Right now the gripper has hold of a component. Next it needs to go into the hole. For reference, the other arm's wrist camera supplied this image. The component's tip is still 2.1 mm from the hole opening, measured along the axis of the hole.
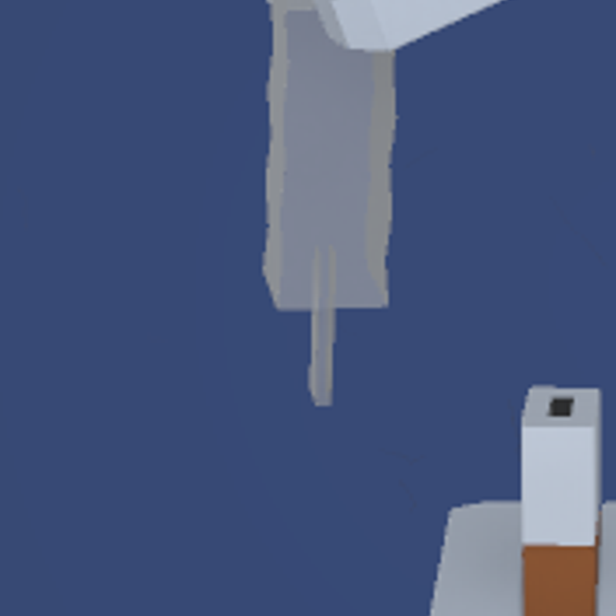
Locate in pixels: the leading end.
[320, 397]

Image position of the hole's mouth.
[561, 406]

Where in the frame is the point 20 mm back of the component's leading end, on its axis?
[329, 138]

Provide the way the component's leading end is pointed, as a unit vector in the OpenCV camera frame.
[-0.07, 0.98, 0.20]

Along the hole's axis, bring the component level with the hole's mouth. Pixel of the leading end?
[321, 424]

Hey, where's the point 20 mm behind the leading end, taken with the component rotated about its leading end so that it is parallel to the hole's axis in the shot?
[310, 138]

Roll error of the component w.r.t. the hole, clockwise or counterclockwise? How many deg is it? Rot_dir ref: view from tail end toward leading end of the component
Can't tell exactly from this view: somewhere between 13 deg counterclockwise and 47 deg counterclockwise. A closer look or another angle would help.

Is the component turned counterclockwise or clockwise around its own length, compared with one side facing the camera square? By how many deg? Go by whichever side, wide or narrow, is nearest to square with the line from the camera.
Can't tell exactly from this view: probably between 22 deg clockwise and 12 deg counterclockwise. I'd look again from closer, or from another side.

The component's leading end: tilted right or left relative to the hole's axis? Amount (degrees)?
Left, 4 deg

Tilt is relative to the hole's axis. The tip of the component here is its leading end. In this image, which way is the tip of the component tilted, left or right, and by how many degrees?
Left, 4 degrees

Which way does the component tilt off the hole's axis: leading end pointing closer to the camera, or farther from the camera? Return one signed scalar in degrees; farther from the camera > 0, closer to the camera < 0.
0
